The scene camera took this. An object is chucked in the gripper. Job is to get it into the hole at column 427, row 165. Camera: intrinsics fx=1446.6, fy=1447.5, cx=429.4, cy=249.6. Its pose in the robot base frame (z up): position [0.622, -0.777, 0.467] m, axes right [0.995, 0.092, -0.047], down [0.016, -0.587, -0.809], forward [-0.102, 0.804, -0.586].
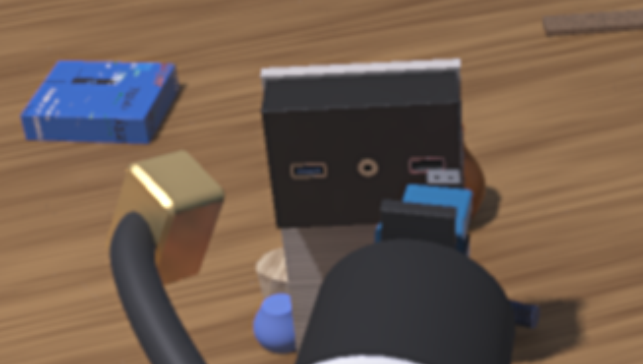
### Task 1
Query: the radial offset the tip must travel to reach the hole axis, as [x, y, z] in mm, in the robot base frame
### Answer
[-6.4, -0.7, -14.6]
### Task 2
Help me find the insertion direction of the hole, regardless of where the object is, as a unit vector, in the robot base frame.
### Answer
[-0.11, 0.99, 0.00]
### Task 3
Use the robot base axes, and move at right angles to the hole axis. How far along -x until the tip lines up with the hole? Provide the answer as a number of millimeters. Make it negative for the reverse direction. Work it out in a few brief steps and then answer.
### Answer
Move right ≈ -6.1 mm, along [0.99, 0.11, -0.02]
Move to the far side ≈ 14.8 mm, along [-0.02, 0.00, -1.00]
x: -6.1 × 0.99 + 14.8 × -0.02 = -6.3 mm
=> 6.3
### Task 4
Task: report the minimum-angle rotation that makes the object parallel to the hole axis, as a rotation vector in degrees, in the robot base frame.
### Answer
[0, 0, 0]
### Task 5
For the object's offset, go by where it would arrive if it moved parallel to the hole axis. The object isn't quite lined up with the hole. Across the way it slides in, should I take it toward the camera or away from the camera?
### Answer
away
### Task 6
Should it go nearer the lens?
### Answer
No
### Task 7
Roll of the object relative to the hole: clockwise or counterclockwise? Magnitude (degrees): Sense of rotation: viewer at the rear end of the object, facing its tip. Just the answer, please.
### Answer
4° clockwise
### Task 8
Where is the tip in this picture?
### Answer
(443, 174)
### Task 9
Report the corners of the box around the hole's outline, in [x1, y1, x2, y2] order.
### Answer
[410, 158, 443, 171]
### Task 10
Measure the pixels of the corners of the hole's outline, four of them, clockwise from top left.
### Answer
(410, 160), (442, 158), (443, 169), (411, 171)
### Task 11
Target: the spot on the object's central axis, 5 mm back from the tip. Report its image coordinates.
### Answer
(443, 181)
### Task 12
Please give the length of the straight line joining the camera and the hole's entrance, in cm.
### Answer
57.9 cm
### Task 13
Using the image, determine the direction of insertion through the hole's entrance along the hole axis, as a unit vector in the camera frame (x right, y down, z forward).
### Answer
[-0.01, -0.59, 0.81]
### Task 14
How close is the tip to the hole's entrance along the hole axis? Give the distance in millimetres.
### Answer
30.2 mm
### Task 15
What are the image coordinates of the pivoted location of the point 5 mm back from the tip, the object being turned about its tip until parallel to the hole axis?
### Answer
(443, 181)
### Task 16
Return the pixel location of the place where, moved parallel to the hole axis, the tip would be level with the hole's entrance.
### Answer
(441, 132)
